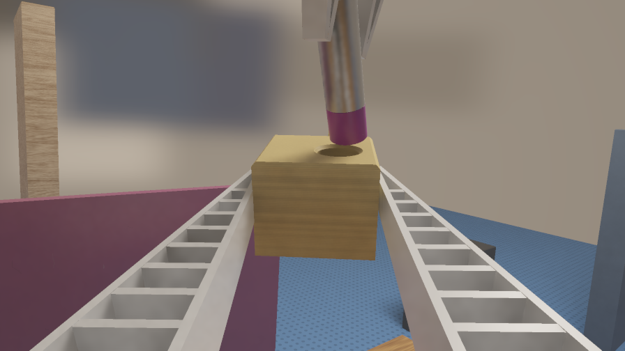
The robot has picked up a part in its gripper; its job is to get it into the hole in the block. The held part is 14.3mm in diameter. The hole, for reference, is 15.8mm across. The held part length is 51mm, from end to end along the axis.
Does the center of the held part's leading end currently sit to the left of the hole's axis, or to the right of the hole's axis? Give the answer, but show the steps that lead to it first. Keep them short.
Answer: Leading end at (348, 137), hole at (338, 150)
Gap along the axis ≈ 4.0 mm
Pushed straight in, it lands at (348, 147)
Its miss has a component of 9.9 px to the right
Scale that way ≈ 2.65 px/mm
Offset = 9.9 / 2.65 = 3.7 mm
So: Right
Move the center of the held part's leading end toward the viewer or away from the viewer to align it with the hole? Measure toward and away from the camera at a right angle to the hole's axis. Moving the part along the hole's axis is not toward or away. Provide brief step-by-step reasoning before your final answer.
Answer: Leading end at (348, 137), hole at (338, 150)
Gap along the axis ≈ 4.0 mm
Pushed straight in, it lands at (348, 147)
Its miss has a component of 2.7 px away from the viewer
Scale that way ≈ 0.67 px/mm
Offset = 2.7 / 0.67 = 4.0 mm
So: Toward
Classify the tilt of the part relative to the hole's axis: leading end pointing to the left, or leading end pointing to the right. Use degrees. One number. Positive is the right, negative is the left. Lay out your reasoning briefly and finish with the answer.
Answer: Leading end at (348, 137)
30 mm back along its center line: (340, 58)
If it were straight, that would be at (351, 55)
The difference has a component of 10.5 px to the left
At about 2.87 px/mm, that's 10.5 / 2.87 = 3.7 mm
Its back end leans asin(3.7 / 30) = 7° that way, so its leading end points to the right
So: 7
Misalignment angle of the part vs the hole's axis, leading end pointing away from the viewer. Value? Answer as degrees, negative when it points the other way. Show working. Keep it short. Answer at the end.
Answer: If it were straight, the part would be seen about 77° from end-on
It's seen about 64° from end-on
Its back end leans 77 - 64 = 13° toward the viewer, so its leading end points away from the viewer
So: 13
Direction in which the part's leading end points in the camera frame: [0.13, 0.86, 0.50]
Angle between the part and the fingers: 29°
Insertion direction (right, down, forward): [0.00, 0.95, 0.31]
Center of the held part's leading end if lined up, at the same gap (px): (338, 139)
